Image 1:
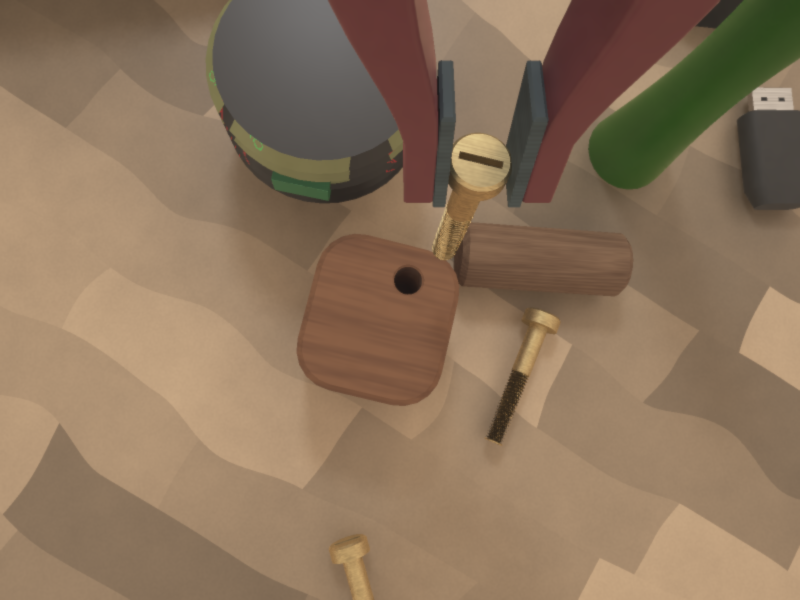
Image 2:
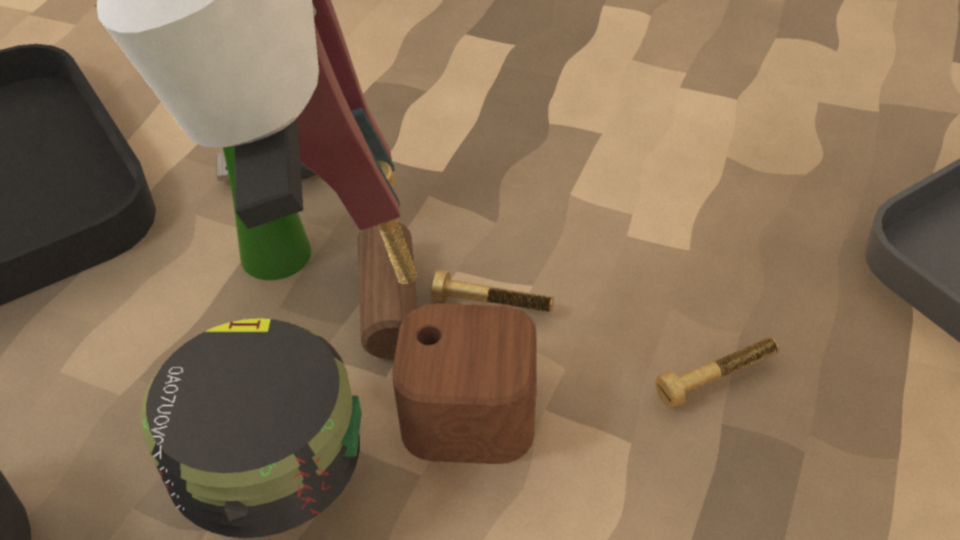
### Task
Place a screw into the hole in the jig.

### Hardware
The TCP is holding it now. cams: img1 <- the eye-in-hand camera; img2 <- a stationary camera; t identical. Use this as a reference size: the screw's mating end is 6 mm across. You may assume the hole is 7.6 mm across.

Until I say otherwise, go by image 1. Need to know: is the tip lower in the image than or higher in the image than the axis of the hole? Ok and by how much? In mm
4.3 mm higher
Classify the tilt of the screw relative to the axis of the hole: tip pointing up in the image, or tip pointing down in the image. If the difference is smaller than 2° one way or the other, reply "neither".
down
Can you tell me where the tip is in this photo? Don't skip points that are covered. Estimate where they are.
(444,249)
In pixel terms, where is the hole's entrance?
(408,280)
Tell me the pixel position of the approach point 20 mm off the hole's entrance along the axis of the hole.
(416,266)
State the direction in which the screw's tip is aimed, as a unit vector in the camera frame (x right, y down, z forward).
[-0.08, 0.28, 0.96]
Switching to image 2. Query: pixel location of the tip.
(407,277)
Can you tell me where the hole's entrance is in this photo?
(428,334)
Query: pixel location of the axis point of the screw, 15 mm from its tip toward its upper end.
(395,242)
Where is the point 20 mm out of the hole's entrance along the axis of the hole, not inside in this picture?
(424,290)
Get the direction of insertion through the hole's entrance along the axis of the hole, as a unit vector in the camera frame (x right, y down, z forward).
[0.04, 0.69, 0.72]
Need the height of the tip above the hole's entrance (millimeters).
19.6
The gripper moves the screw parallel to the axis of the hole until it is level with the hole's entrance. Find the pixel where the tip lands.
(412,320)
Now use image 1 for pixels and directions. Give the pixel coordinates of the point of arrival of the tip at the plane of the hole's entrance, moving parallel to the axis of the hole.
(432,264)
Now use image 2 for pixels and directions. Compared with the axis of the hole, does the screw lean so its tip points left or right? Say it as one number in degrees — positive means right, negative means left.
9
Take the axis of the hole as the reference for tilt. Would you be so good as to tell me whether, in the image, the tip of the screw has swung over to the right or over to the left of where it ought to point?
It has swung 9° over to the right.
